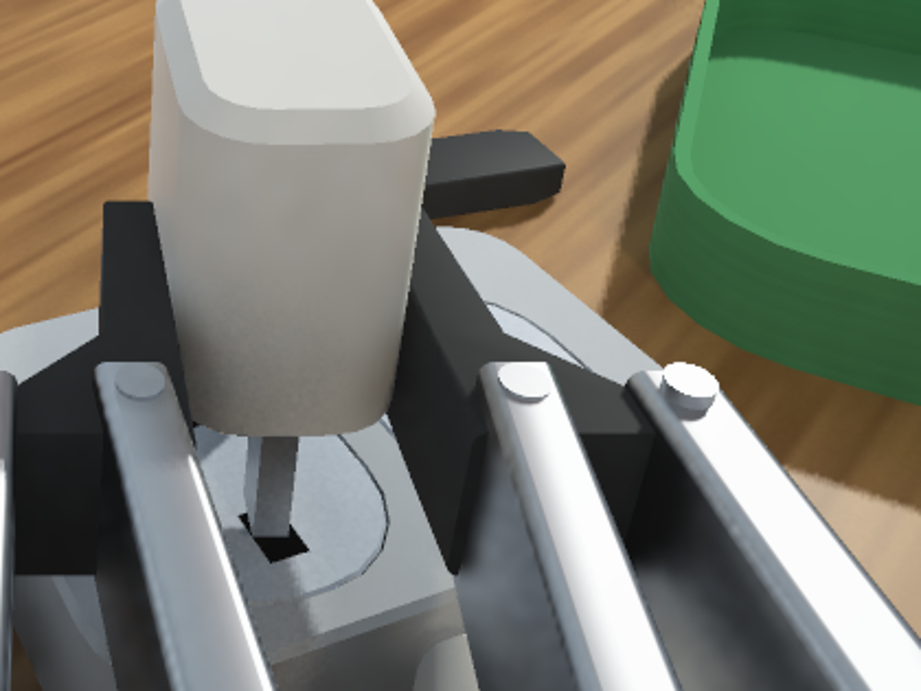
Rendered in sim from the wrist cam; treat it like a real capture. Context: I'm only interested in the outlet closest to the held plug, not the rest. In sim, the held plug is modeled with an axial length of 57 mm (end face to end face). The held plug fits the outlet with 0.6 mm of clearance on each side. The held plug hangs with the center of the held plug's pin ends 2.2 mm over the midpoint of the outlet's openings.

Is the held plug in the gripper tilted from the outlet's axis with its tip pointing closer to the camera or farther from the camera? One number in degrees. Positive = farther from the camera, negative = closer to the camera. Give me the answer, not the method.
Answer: 0
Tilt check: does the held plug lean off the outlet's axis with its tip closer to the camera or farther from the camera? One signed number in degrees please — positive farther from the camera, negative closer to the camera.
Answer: 0
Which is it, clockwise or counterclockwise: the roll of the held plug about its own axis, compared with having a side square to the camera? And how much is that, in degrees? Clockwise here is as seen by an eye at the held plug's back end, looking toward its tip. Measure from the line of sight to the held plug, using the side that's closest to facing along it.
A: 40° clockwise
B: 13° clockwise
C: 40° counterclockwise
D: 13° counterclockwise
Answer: D
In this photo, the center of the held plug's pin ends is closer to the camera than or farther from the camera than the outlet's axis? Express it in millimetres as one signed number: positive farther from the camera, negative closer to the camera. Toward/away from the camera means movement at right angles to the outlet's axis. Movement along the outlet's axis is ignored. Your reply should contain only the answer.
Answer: 2
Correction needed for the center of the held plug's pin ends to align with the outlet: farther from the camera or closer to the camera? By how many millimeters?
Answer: Closer, 2 mm
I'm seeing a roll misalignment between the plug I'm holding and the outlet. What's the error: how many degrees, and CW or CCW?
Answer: 20° CW
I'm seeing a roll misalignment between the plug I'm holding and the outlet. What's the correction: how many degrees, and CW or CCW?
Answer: 20° CCW
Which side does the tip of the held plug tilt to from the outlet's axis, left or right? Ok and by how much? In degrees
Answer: Right, 1°
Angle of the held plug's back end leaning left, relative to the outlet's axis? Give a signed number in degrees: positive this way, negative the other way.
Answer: 1
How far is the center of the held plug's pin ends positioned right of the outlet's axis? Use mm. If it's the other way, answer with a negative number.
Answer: 2
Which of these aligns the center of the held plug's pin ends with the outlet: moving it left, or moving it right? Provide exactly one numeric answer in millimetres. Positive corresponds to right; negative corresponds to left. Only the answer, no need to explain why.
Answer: -2
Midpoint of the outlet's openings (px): [225, 466]
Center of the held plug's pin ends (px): [248, 447]
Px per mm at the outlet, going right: 8.4
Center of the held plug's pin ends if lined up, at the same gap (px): [227, 452]
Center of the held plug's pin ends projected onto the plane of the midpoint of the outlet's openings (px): [247, 460]
